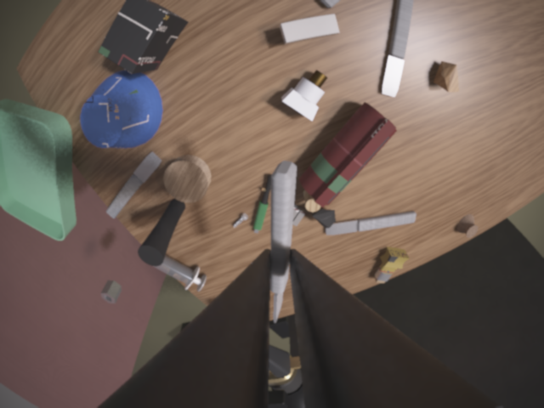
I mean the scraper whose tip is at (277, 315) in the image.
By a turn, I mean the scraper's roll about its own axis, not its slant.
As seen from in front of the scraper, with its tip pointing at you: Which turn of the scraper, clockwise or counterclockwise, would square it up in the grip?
Clockwise

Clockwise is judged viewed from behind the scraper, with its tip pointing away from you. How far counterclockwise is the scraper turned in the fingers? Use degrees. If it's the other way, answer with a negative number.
-16

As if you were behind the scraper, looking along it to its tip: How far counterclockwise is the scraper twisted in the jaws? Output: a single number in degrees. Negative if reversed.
-16

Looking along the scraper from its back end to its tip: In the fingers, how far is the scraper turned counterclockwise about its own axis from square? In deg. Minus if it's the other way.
-16
